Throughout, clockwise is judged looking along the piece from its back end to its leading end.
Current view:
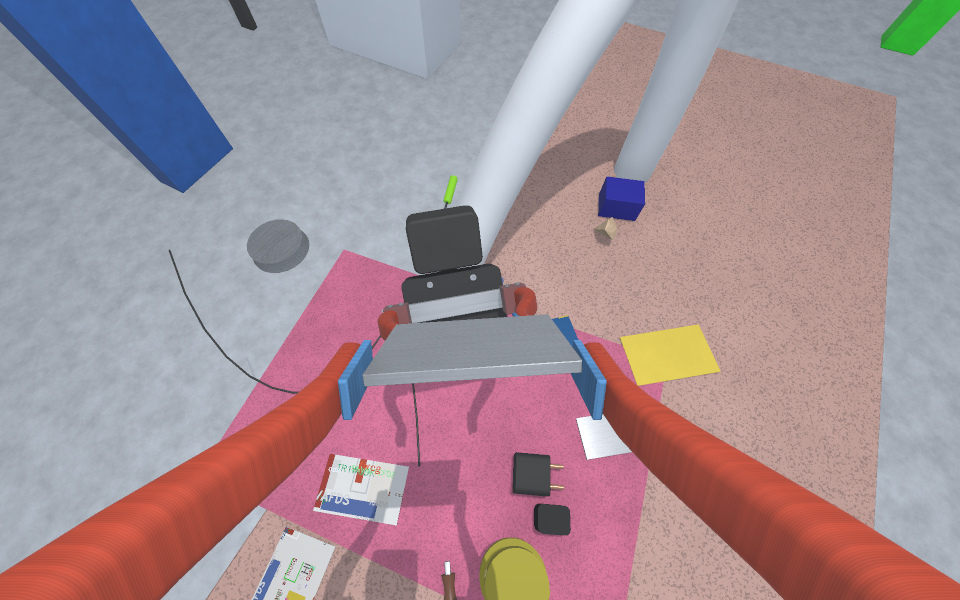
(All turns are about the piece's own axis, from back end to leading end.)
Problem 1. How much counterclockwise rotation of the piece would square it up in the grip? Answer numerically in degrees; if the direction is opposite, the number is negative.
-4
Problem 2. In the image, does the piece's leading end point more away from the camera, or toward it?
away
